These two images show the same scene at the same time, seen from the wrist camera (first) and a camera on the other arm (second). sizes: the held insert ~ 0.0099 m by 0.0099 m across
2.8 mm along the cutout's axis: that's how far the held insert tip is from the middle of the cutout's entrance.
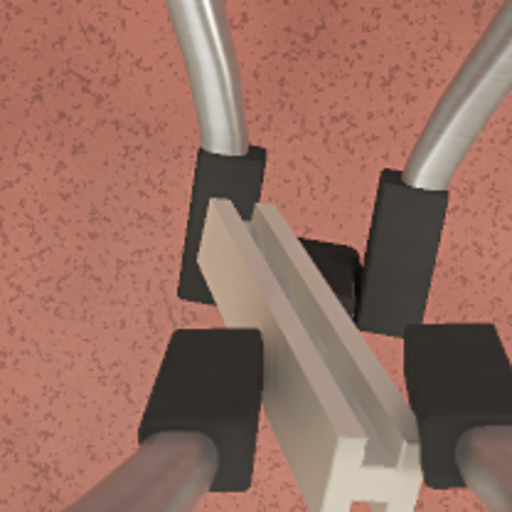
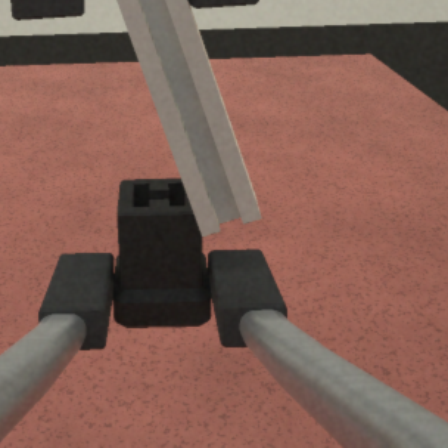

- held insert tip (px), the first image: (235,232)
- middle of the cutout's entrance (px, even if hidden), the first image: (297,338)
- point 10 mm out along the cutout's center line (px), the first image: (296,363)
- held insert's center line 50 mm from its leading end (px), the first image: (339,419)
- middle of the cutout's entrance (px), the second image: (159,194)
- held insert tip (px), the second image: (230,216)
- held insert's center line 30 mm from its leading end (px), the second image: (170,47)
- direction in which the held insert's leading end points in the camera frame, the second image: [0.34, 0.92, 0.18]
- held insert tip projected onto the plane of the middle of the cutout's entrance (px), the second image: (230,232)
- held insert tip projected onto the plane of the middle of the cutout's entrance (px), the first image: (237,227)

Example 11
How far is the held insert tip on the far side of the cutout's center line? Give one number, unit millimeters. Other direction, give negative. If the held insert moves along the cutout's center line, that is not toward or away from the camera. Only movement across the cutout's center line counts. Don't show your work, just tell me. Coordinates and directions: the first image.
-15.6

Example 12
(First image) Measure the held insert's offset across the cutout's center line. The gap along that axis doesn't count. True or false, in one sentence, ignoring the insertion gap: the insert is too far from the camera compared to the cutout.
False, it is not too far from the camera.

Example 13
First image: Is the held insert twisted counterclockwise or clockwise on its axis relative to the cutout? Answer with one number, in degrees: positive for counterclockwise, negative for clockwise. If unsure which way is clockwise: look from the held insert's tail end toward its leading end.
-2

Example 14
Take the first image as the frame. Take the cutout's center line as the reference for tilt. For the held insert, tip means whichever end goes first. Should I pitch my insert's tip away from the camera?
Yes.

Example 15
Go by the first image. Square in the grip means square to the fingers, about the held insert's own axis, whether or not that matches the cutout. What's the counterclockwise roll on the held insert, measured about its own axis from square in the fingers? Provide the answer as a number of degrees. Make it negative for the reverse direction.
-15

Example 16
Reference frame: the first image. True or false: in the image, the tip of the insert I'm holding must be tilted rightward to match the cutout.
True

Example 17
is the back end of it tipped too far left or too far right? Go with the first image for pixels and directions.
right

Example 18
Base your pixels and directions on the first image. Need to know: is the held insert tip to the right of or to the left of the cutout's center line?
left

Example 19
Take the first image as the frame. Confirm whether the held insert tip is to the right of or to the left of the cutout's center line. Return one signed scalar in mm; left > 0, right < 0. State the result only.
11.4
